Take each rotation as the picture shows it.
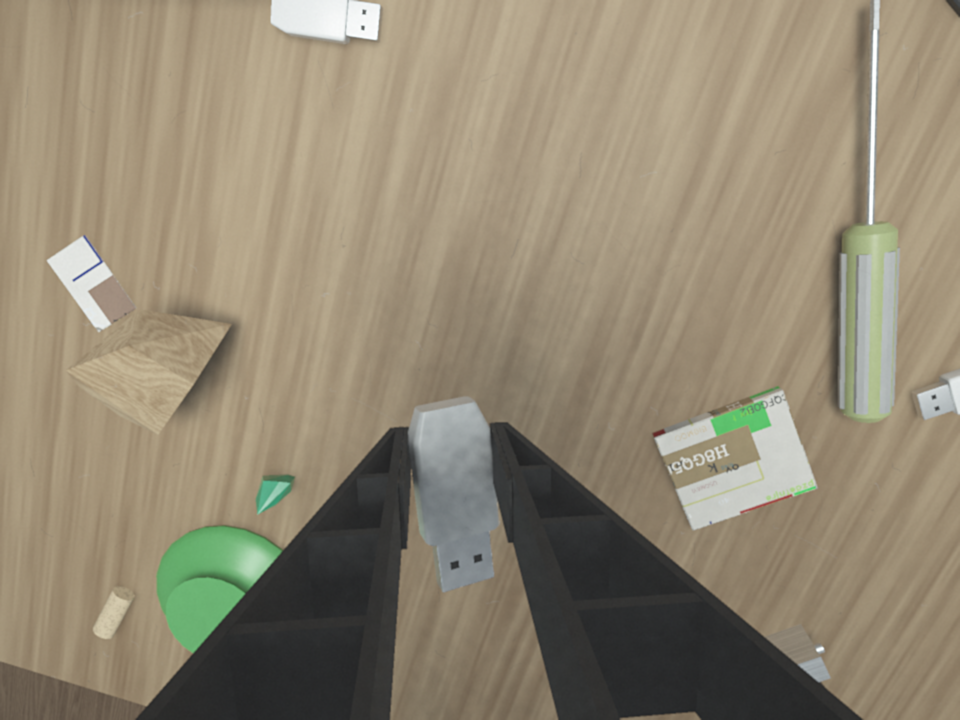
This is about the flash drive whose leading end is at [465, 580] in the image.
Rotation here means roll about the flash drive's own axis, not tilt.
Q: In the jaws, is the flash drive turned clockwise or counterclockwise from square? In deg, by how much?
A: 16° counterclockwise
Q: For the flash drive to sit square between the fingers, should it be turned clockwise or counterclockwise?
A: clockwise
